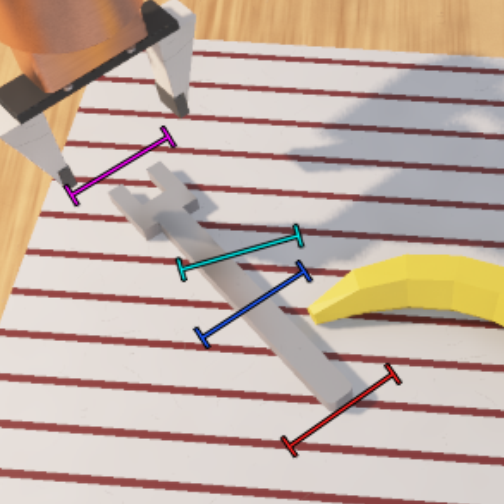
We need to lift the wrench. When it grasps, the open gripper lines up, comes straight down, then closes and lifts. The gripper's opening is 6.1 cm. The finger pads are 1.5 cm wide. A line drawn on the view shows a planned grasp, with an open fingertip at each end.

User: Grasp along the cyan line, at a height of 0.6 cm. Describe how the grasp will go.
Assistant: It's held firmly, and lifts cleanly.
